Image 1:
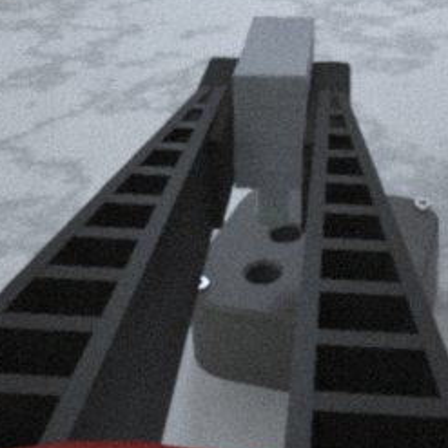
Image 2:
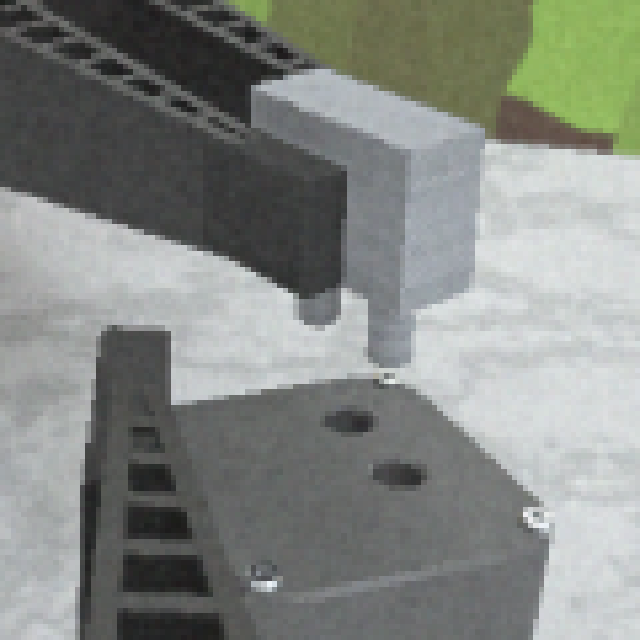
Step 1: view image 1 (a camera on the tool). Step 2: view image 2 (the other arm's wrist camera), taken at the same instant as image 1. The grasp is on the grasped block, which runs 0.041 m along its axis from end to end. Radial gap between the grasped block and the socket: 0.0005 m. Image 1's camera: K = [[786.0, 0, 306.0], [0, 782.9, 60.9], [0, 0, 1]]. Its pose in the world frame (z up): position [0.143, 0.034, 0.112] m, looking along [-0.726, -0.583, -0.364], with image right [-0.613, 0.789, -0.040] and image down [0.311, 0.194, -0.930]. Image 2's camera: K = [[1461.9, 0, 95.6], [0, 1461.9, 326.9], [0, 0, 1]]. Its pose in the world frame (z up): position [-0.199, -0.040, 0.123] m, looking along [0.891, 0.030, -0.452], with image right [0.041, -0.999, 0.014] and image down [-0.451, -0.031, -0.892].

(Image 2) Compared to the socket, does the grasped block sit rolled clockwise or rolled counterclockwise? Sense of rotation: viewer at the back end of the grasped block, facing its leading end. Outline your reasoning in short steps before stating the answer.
Across its leading end, its midline runs from (336, 344) to (368, 332)
Matched to the socket, that would run from (333, 342) to (371, 334)
So it's rolled about 14° counterclockwise
=> counterclockwise

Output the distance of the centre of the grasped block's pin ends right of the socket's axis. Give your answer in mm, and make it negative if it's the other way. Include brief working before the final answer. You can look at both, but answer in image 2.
Leading end at (352, 338), socket at (372, 444)
Gap along the axis ≈ 18.6 mm
Pushed straight in, it lands at (342, 434)
Its miss has a component of 30.7 px left
Scale that way ≈ 5.92 px/mm
Offset = 30.7 / 5.92 = 5.2 mm
=> -5.2

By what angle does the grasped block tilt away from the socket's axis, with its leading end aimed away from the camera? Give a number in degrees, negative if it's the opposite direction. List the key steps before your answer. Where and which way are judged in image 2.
If it were straight, the grasped block would be seen about 63° from end-on
It's seen about 61° from end-on
Its back end leans 63 - 61 = 2° closer to the camera, so its leading end points farther from the camera
=> 2

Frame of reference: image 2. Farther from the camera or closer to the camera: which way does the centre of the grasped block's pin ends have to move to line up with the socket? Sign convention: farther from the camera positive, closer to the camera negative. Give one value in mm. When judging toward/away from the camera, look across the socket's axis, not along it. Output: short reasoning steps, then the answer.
Image 2: leading end at (352, 338), socket at (372, 444)
Image 1: leading end at (276, 199), socket at (274, 251)
Let g be the gap along the axis, d the offset away from image 2's camera, and s the offset to the right in image 2
s ≈ -5.2 mm
In image 2 it looks 17.2 mm out along the axis: 0.86 g + 0.51 d + 0.01 s = 17.2
In image 1 it looks 12.1 mm out along the axis: 0.82 g - 0.35 d + 0.45 s = 12.1
Solving: g = 18.6 mm, d = 2.4 mm
=> -2.4

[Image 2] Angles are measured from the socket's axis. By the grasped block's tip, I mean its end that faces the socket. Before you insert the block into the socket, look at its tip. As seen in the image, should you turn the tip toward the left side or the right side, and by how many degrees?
The left side, 3 degrees

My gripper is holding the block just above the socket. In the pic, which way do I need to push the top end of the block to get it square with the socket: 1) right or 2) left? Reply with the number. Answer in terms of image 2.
1

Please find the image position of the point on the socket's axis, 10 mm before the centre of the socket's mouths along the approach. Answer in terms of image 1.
(272, 218)

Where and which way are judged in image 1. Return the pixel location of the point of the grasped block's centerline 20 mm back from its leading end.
(277, 126)

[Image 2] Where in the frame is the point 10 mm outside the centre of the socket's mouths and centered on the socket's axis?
(378, 393)

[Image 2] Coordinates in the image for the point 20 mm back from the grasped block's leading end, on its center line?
(357, 229)

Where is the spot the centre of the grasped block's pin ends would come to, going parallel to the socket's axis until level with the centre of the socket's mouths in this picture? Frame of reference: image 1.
(280, 263)
